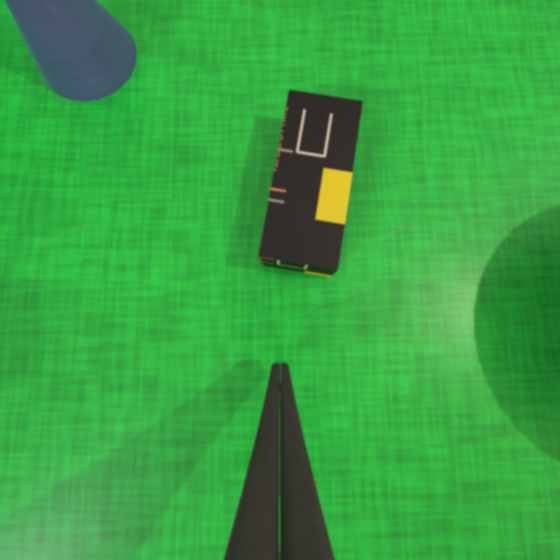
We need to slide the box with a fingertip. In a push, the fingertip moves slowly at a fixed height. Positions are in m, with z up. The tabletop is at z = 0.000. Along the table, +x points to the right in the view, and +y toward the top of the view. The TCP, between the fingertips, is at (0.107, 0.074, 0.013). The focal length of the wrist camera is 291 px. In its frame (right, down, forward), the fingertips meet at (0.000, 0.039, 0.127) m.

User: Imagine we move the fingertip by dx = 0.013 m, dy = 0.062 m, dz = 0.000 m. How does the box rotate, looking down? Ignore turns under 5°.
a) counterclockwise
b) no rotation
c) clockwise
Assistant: b

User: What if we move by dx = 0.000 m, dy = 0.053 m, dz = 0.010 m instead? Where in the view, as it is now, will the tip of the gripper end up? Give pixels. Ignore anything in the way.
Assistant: (280, 244)

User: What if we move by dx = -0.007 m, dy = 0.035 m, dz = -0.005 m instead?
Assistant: (264, 290)

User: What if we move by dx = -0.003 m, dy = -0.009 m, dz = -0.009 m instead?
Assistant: (273, 387)
